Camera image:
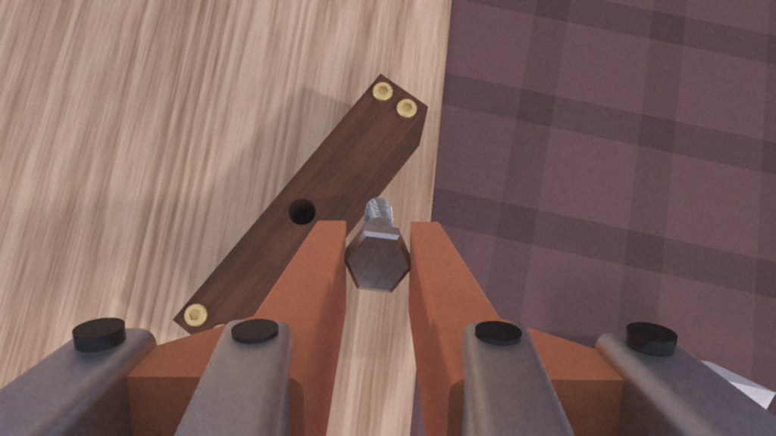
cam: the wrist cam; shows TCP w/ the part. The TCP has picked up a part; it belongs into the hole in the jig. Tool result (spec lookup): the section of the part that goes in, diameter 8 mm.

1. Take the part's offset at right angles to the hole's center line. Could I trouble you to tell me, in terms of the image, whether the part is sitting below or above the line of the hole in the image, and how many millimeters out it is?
Below, 2.1 mm
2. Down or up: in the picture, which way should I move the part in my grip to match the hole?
up
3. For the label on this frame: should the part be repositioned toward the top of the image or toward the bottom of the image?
Top
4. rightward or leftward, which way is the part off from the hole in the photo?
rightward
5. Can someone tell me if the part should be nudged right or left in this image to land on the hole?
It should be nudged left.
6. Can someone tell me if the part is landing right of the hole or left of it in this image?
It's landing right of it.
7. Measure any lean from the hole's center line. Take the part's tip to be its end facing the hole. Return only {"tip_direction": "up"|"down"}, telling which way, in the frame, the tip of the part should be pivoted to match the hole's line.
{"tip_direction": "down"}
